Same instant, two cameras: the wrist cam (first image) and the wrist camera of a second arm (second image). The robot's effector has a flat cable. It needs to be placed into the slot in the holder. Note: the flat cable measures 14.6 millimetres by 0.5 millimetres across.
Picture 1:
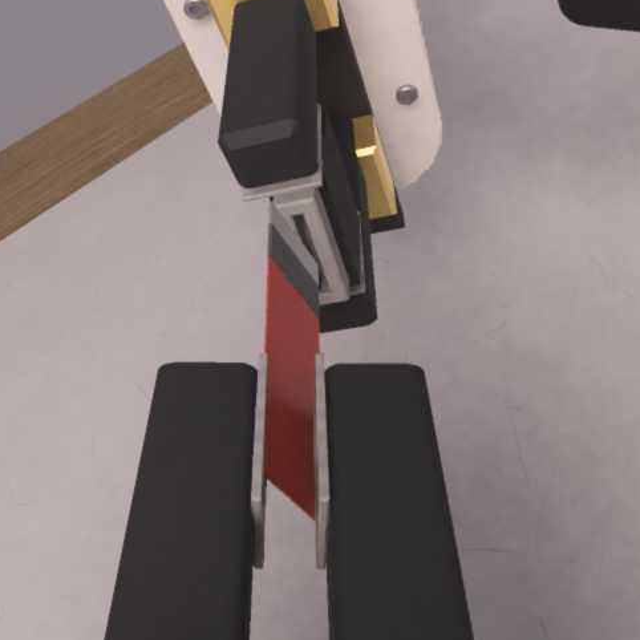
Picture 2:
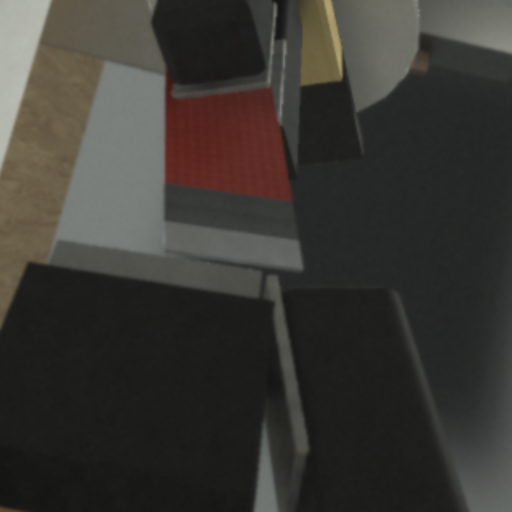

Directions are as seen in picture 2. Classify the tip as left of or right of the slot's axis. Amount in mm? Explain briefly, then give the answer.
Tip at [233, 260], slot at [157, 274]
Gap along the axis ≈ 3.8 mm
Pushed straight in, it lands at [229, 288]
Its miss has a component of 72.9 px right
Scale that way ≈ 10.06 px/mm
Offset = 72.9 / 10.06 = 7.2 mm
Answer: 7.2 mm right

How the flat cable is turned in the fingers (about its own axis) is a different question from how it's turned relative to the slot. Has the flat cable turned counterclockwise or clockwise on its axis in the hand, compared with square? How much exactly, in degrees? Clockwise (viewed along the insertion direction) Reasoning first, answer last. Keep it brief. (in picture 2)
Across its tip, its midline runs from [165, 250] to [301, 270]
Square in the fingers, that would run from [166, 273] to [302, 247]
So it's rolled about 27° counterclockwise
Answer: 27° counterclockwise

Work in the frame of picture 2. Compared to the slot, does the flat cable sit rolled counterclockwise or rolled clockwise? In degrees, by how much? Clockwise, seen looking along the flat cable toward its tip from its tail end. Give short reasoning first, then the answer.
Across its tip, its midline runs from [165, 250] to [301, 270]
Matched to the slot, that would run from [163, 258] to [303, 262]
So it's rolled about 9° counterclockwise
Answer: 9° counterclockwise

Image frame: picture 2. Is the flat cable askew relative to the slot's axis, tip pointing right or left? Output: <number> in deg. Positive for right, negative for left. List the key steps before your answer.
Tip at [233, 260]
20 mm back along its center line: [223, 136]
If it were straight, that would be at [252, 141]
The difference has a component of 28.6 px left
At about 8.33 px/mm, that's 28.6 / 8.33 = 3.4 mm
Its tail end leans asin(3.4 / 20) = 10° that way, so its tip points right
Answer: +10
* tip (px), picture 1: [294, 235]
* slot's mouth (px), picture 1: [311, 256]
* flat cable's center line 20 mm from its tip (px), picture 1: [294, 353]
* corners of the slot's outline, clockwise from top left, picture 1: [291, 217], [302, 214], [330, 293], [320, 295]
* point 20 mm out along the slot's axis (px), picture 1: [304, 354]
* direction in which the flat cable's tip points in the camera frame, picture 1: [0.00, -0.68, 0.74]
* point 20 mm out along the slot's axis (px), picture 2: [188, 150]
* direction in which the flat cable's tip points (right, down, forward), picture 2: [-0.04, 0.57, -0.82]
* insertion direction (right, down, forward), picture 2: [-0.21, 0.55, -0.81]
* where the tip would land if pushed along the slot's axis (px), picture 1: [296, 219]

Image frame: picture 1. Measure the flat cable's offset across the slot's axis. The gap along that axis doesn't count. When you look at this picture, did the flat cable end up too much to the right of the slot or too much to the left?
left

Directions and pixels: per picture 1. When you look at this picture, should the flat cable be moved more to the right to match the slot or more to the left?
right

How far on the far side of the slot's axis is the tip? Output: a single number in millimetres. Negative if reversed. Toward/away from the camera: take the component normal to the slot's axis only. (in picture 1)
-6.7

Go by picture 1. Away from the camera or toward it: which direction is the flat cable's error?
Toward the camera.

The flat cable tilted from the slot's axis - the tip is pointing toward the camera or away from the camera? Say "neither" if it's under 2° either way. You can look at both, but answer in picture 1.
toward

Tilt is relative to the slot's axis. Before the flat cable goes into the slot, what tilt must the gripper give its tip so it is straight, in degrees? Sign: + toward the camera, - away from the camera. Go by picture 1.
-9°
